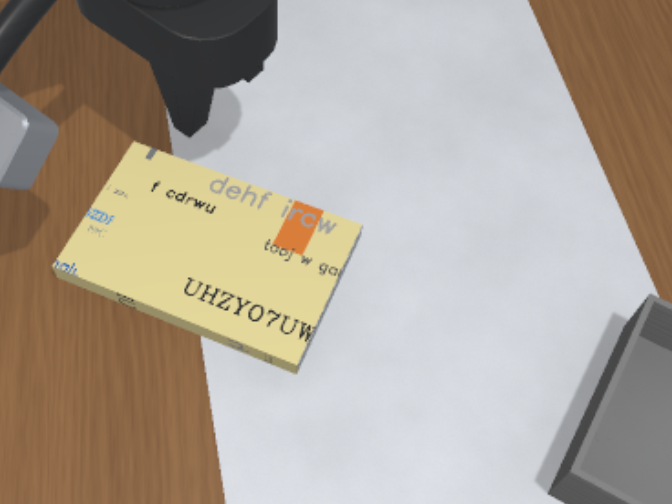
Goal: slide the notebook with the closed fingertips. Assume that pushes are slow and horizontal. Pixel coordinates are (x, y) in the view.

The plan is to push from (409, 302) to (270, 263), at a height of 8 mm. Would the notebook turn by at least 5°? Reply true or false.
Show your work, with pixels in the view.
In the view, it goes mostly left.
The center of mass is at (210, 250).
The push's line passes through the center of mass.
Pushing left, through the center of mass, slides it with almost no turn.
Answer: false
